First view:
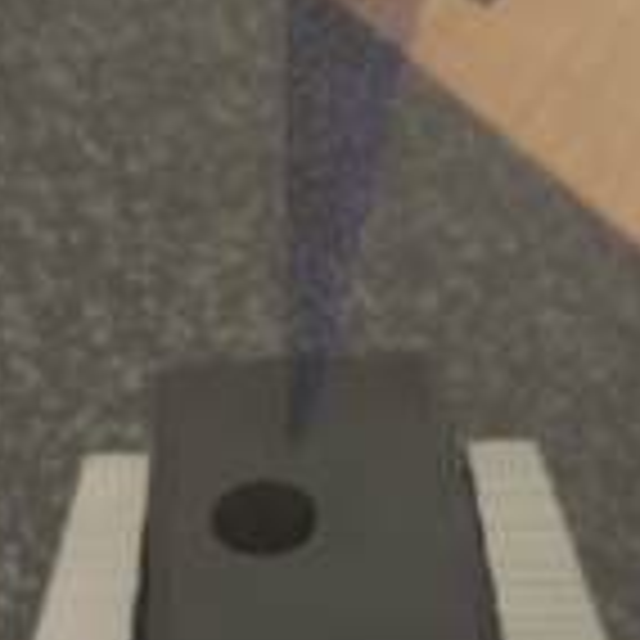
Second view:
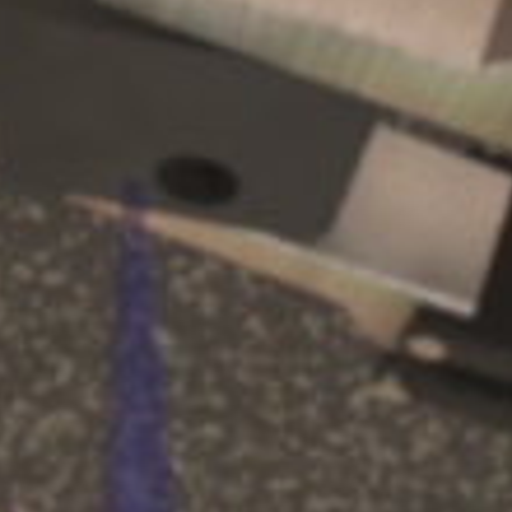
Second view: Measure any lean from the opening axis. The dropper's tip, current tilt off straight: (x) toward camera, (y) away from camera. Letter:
y
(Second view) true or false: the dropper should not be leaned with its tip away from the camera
true
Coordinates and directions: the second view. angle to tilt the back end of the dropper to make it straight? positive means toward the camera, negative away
-6°
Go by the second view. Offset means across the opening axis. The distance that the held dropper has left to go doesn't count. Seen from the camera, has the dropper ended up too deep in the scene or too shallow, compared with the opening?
Too shallow
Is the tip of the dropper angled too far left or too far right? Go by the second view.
Too far left
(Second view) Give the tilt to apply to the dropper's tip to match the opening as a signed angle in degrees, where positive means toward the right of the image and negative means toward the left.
+11°
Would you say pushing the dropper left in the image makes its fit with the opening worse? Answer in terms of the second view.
Yes
